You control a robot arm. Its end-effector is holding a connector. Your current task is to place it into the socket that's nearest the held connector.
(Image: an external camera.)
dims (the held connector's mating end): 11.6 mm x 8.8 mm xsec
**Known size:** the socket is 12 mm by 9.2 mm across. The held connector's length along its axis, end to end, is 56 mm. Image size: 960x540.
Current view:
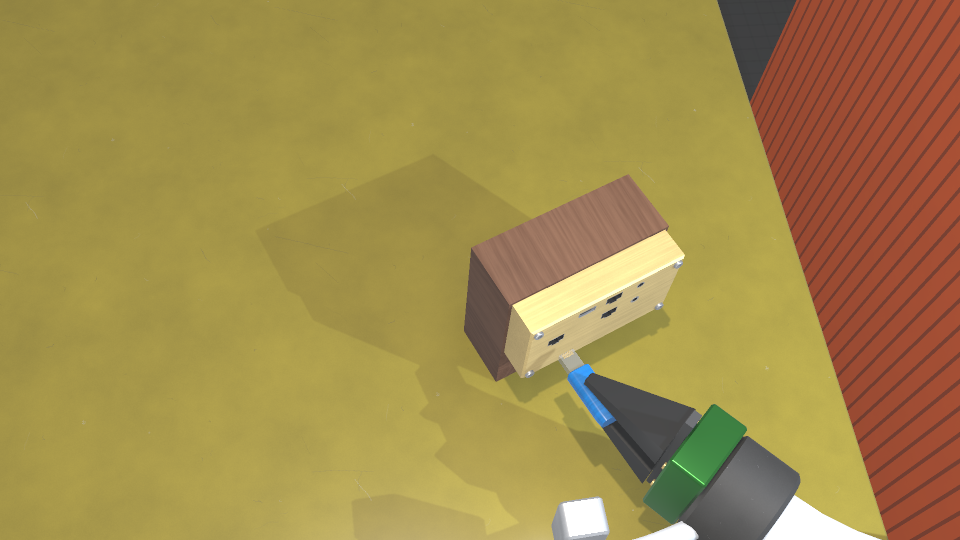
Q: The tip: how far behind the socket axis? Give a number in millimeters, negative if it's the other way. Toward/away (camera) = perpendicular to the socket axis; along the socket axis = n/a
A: +8.1
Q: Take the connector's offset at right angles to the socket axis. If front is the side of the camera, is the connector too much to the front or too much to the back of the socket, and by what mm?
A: Too much to the back, 8.1 mm.
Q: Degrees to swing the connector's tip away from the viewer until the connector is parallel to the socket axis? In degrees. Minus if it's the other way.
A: -3
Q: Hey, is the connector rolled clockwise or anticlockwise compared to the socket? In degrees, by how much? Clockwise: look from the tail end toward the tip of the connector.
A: Unclear from this view: somewhere between 22 degrees clockwise and 6 degrees anticlockwise. A closer look or another angle would help.
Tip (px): (565, 354)
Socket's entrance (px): (556, 339)
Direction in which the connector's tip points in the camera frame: [-0.50, -0.73, 0.46]
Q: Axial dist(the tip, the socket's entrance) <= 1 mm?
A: No
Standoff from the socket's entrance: 9.6 mm
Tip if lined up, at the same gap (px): (563, 351)
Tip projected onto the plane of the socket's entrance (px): (557, 343)
